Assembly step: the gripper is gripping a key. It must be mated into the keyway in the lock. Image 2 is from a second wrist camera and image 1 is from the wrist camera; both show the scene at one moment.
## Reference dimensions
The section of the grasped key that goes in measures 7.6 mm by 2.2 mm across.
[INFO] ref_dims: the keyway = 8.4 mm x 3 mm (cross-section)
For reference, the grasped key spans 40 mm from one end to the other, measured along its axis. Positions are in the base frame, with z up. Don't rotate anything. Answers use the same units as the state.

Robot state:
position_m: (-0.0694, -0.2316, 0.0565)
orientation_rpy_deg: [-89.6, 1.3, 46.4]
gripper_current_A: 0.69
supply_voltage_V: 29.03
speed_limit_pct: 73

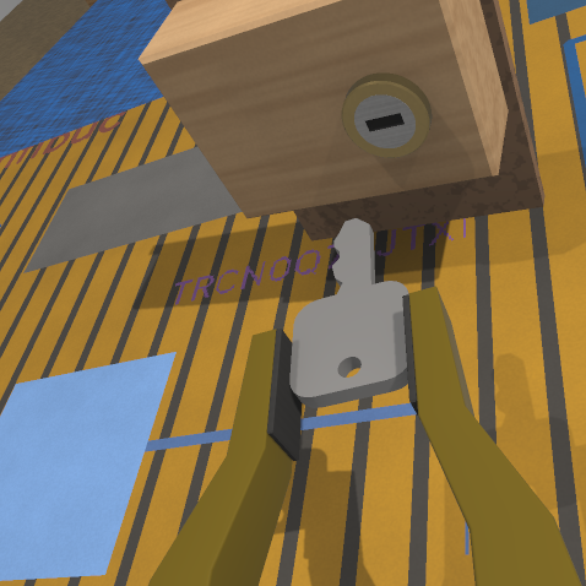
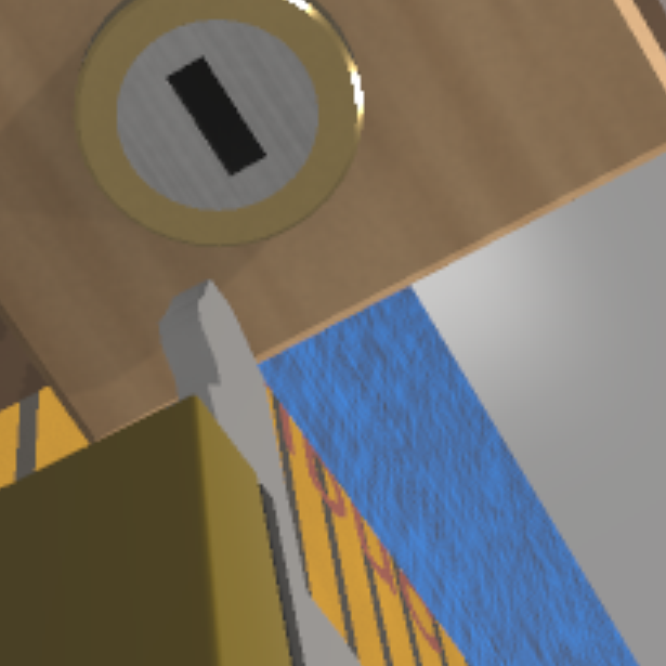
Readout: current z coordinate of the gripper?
0.0565
